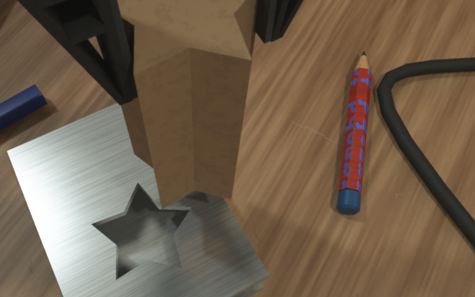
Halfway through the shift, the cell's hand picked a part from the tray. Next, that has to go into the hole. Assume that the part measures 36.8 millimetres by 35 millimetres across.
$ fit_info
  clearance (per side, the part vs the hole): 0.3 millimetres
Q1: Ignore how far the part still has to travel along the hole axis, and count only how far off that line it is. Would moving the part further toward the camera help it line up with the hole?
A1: Yes
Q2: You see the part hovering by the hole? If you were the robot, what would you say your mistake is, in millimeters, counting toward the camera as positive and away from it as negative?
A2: -11.9 mm
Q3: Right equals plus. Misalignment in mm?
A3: 21.6 mm
